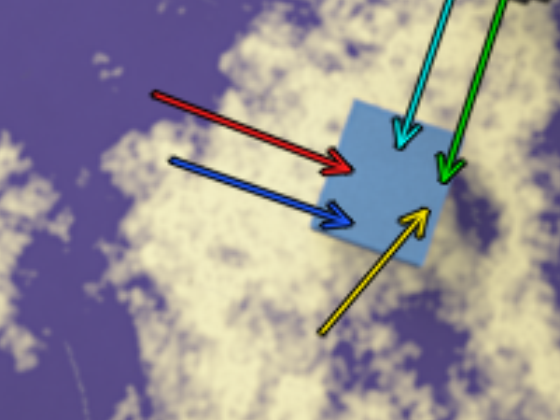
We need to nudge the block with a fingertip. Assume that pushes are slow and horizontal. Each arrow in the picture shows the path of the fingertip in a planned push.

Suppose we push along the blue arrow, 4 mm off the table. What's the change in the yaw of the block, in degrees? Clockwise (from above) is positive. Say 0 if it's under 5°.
-30
